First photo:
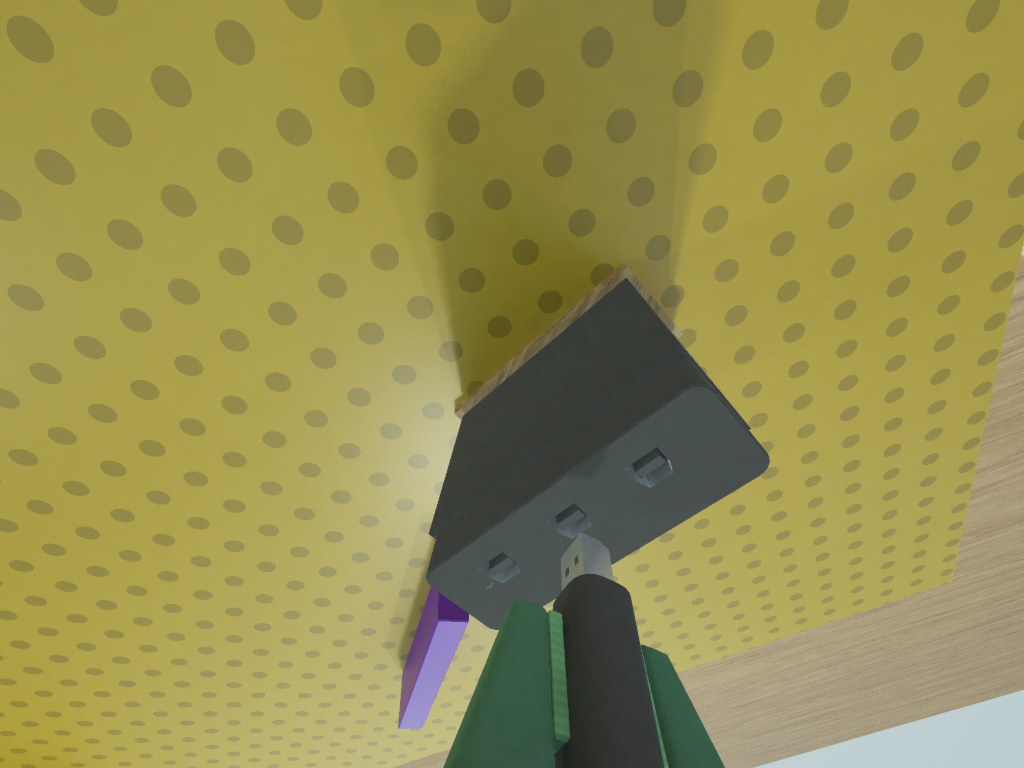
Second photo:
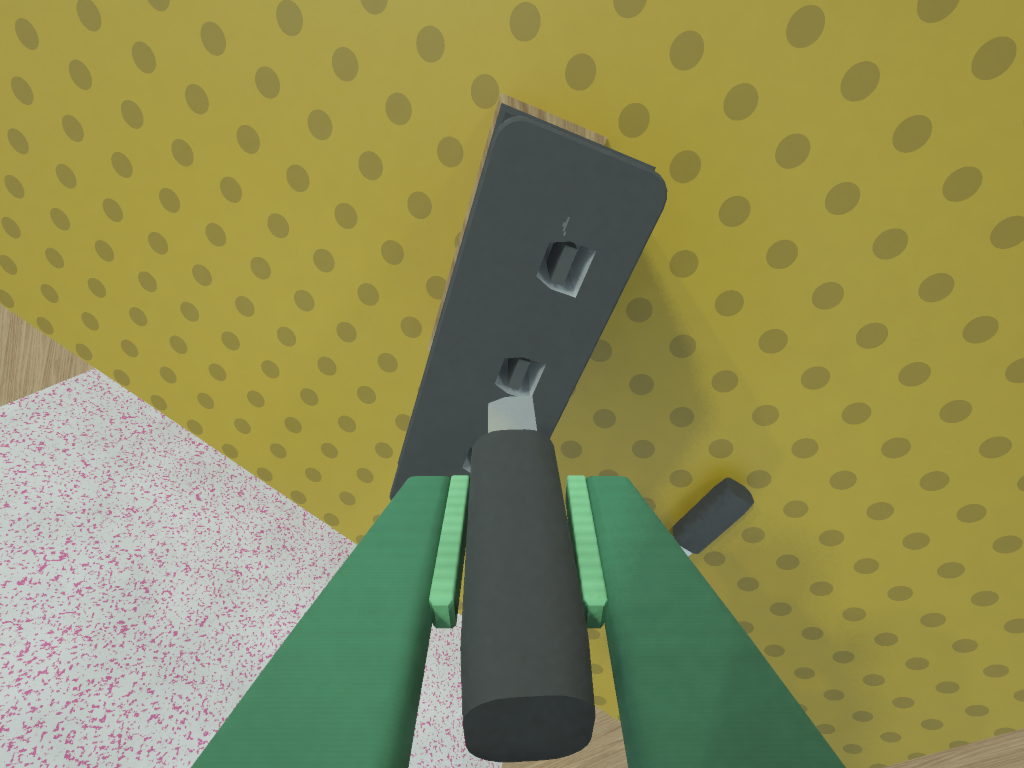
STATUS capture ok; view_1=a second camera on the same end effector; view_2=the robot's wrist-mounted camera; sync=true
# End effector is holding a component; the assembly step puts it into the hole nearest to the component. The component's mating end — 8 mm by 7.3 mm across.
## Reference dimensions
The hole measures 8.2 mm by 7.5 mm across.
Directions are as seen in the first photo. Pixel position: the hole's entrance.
(571, 522)
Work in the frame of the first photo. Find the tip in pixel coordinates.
(586, 551)
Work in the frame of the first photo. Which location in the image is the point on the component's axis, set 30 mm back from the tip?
(601, 707)
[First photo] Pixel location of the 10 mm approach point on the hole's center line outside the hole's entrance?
(574, 557)
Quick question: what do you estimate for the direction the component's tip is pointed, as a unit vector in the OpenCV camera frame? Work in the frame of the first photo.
[0.06, -0.41, 0.91]
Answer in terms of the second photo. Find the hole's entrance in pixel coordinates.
(518, 377)
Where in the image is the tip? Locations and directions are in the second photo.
(510, 415)
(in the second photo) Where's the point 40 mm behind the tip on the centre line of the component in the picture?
(525, 662)
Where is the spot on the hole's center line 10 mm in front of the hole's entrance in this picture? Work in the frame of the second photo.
(519, 407)
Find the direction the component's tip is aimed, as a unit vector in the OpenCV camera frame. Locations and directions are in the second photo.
[-0.05, -0.53, 0.85]
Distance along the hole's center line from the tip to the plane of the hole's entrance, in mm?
9 mm
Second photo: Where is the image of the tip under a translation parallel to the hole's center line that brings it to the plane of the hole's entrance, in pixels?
(510, 386)
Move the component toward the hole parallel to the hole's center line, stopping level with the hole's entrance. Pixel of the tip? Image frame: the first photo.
(581, 519)
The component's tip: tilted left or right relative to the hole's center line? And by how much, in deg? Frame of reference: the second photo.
left, 2°
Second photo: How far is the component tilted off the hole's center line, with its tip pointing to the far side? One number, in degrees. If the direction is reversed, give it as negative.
-1
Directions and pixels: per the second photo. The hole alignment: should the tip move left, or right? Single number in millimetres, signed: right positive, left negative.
2
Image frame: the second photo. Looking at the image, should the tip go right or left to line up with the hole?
right
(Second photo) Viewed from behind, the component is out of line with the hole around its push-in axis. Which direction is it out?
Counterclockwise
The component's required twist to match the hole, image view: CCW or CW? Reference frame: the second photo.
CW
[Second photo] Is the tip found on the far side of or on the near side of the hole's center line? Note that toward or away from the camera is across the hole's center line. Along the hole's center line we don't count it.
far side
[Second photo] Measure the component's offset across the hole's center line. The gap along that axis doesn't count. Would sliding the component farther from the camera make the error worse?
Yes
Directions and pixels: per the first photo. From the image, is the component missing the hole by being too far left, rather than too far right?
No
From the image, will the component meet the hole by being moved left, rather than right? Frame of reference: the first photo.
Yes
